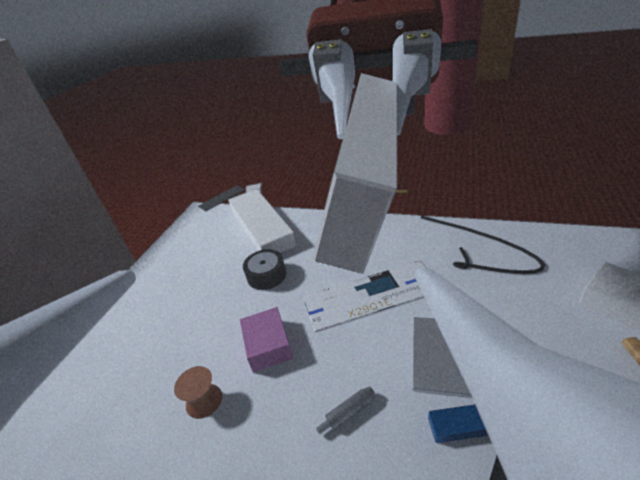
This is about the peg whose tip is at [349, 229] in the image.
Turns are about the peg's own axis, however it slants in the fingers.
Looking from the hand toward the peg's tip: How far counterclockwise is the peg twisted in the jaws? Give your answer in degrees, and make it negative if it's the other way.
+19
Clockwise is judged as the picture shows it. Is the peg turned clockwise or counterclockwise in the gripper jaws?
clockwise
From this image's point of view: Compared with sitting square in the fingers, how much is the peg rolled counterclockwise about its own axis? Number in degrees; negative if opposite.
-19
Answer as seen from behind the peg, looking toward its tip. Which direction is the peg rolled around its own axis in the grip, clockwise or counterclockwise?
counterclockwise
